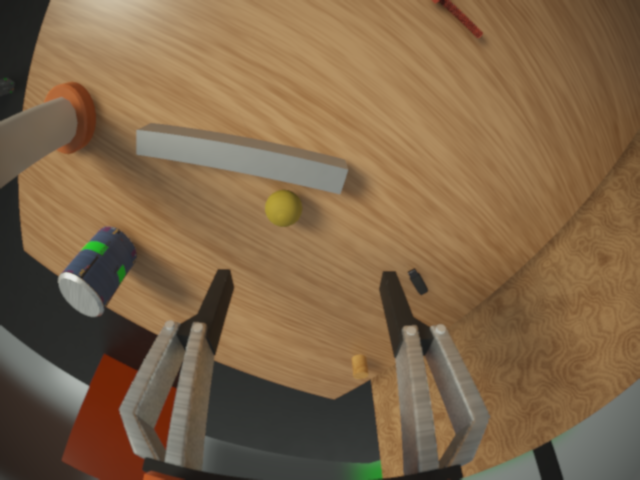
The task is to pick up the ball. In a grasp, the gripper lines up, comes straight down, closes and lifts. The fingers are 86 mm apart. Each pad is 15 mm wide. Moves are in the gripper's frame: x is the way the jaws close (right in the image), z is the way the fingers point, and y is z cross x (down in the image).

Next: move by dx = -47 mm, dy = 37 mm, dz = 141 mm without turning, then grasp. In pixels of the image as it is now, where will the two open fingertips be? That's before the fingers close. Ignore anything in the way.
[227, 213] and [306, 213]

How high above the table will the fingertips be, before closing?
24 mm

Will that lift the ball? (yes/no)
yes

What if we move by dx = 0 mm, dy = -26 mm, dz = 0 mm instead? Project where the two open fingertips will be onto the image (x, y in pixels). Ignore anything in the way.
[224, 243] and [387, 244]

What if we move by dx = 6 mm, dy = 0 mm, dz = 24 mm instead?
[249, 254] and [382, 255]
